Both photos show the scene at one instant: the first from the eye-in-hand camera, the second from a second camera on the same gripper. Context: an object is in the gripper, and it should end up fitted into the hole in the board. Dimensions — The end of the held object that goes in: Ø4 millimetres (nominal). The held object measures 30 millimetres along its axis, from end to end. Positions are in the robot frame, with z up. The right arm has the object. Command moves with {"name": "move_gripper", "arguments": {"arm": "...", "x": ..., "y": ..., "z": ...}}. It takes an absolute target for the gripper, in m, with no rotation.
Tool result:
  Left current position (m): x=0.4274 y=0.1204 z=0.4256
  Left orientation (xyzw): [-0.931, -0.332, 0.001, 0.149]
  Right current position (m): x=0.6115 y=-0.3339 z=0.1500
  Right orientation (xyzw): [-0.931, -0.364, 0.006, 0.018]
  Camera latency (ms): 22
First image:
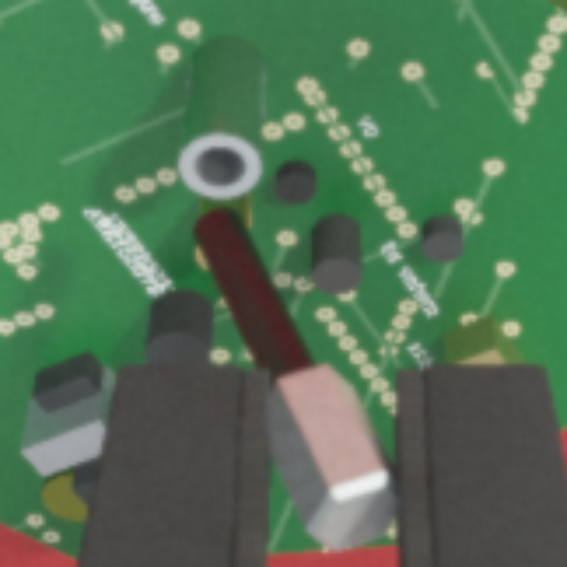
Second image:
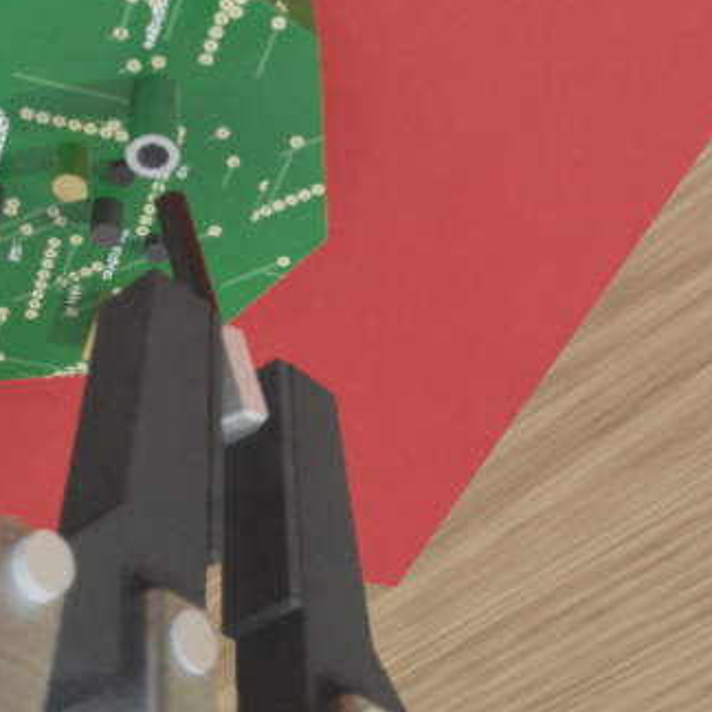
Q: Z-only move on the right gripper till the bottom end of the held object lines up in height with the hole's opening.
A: {"name": "move_gripper", "arguments": {"arm": "right", "x": 0.6115, "y": -0.3339, "z": 0.1394}}
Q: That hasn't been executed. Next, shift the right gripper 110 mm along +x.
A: {"name": "move_gripper", "arguments": {"arm": "right", "x": 0.7215, "y": -0.3339, "z": 0.1500}}
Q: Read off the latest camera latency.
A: 22 ms
